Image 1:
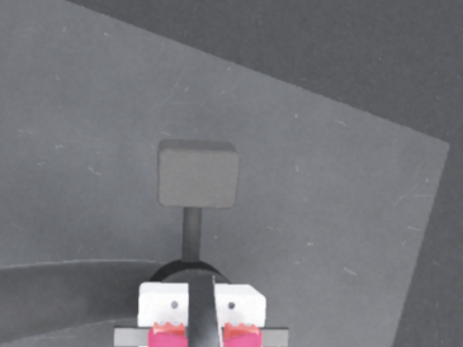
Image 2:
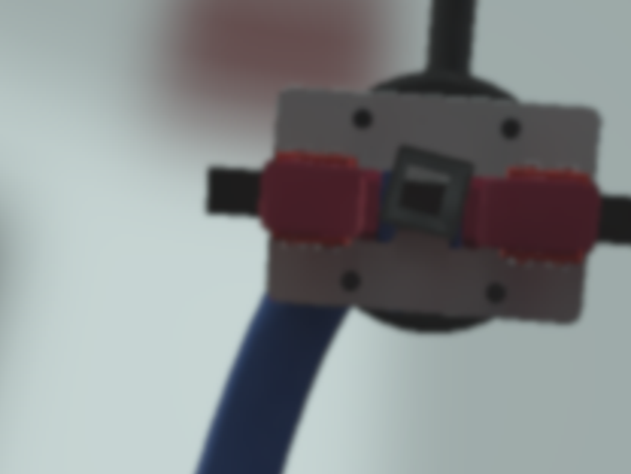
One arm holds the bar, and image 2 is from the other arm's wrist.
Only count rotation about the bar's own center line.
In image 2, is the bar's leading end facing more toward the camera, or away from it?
toward
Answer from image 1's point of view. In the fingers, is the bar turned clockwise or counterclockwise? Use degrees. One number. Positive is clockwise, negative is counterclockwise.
-11
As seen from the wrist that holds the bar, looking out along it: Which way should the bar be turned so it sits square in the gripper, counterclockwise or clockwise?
clockwise
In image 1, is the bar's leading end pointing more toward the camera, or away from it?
away
